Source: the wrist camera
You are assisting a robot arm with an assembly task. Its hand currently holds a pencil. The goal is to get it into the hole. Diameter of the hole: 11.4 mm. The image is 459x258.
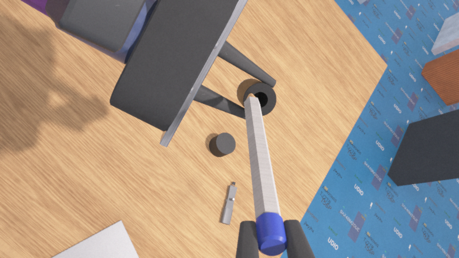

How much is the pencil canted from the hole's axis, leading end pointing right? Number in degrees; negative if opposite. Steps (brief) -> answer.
Leading end at (250, 93)
50 mm back along its center line: (255, 129)
If it were straight, that would be at (264, 103)
The difference has a component of 7.4 px left
At about 1.75 px/mm, that's 7.4 / 1.75 = 4.2 mm
Its back end leans asin(4.2 / 50) = 5° that way, so its leading end points right
Answer: 5

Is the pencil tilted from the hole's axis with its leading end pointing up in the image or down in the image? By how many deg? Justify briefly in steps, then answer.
Leading end at (250, 93)
50 mm back along its center line: (255, 129)
If it were straight, that would be at (264, 103)
The difference has a component of 26.9 px down in the image
At about 1.74 px/mm, that's 26.9 / 1.74 = 15.5 mm
Its back end leans asin(15.5 / 50) = 18° that way, so its leading end points up in the image
Answer: up, 18 degrees

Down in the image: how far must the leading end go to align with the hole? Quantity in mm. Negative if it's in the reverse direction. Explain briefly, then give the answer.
Leading end at (250, 93), hole at (260, 99)
Gap along the axis ≈ 3.9 mm
Pushed straight in, it lands at (249, 92)
Its miss has a component of 7.7 px up in the image
Scale that way ≈ 1.4 px/mm
Offset = 7.7 / 1.4 = 5.5 mm
Answer: 5.5
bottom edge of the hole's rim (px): (259, 107)
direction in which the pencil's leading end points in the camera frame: [-0.01, -0.50, 0.87]
